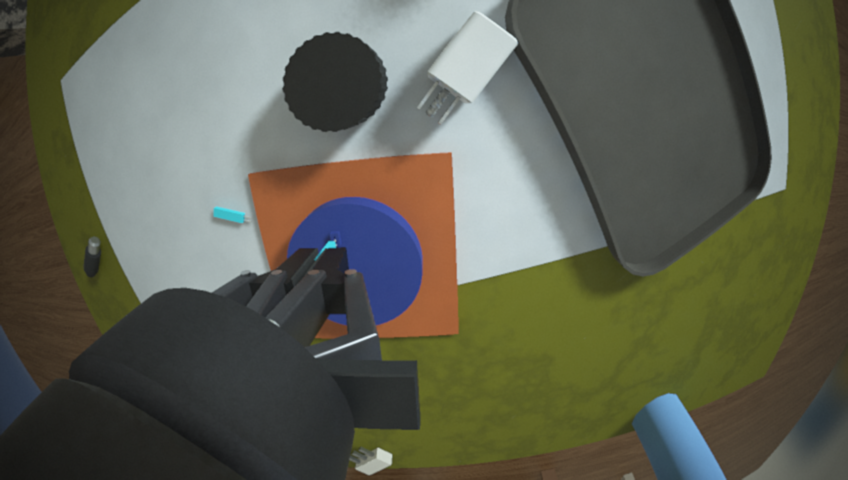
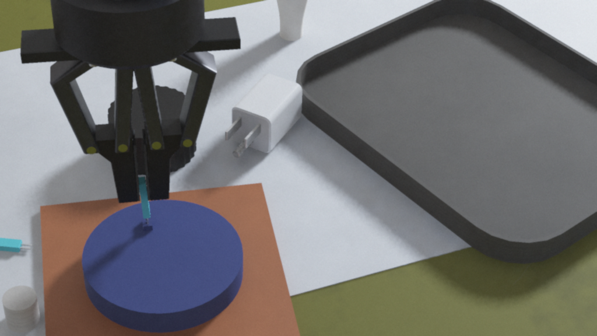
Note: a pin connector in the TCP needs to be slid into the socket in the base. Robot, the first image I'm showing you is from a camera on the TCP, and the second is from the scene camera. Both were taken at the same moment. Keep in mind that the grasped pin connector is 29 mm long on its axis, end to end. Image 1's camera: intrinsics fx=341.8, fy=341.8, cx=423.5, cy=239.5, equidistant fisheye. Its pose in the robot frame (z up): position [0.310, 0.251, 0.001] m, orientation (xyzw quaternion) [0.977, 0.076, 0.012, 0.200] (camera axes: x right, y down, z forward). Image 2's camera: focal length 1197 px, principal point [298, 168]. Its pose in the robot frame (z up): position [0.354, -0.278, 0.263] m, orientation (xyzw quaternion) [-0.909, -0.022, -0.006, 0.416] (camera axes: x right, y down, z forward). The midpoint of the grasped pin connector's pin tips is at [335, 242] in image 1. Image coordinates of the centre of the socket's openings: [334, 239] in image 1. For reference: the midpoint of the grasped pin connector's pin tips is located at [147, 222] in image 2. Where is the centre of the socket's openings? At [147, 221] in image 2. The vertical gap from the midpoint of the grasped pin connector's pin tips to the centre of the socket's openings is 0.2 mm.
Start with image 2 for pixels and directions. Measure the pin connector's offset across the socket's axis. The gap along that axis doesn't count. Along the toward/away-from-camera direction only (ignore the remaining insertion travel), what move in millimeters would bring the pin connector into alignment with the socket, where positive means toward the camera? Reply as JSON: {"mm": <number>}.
{"mm": -1.5}
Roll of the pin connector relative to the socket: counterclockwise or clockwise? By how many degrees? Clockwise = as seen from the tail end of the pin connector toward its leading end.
Hard to tell from this view: somewhere between 11.0 degrees clockwise and 32.0 degrees counterclockwise. I'd look again from closer, or from another side.
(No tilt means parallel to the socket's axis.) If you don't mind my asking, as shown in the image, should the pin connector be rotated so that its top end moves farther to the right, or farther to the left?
Its top end should move 2.7° farther to the right.
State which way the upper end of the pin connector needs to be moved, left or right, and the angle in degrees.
Right, 2.7 degrees
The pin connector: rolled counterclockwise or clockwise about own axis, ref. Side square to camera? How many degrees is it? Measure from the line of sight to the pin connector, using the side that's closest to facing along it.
Can't tell exactly from this view: probably between 20.0 degrees clockwise and 34.0 degrees counterclockwise. I'd look again from closer, or from another side.
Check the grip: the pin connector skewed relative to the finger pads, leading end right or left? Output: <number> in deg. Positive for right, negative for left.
2.5
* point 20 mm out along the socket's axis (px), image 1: [325, 255]
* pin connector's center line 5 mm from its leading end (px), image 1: [333, 246]
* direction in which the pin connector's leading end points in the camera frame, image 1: [0.05, -0.37, 0.93]
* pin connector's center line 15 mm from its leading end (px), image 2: [144, 201]
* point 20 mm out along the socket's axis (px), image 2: [144, 192]
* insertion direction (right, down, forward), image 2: [-0.03, 0.76, 0.65]
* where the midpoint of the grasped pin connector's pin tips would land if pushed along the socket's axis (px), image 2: [147, 223]
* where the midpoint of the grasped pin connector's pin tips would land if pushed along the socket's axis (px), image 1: [335, 242]
